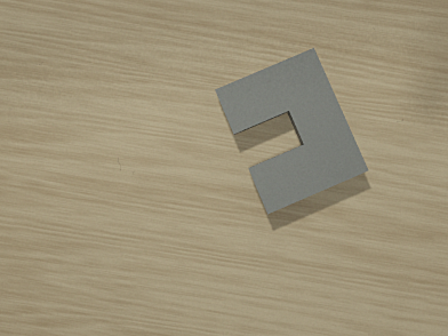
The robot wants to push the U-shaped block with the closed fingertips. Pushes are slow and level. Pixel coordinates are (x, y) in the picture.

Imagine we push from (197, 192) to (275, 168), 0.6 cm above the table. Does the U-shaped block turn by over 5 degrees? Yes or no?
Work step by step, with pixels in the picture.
In the picture, it goes mostly right.
The center of mass is at (294, 128).
The push's line passes below the center of mass.
Pushing right, below the center of mass, turns it counterclockwise.
Answer: Yes
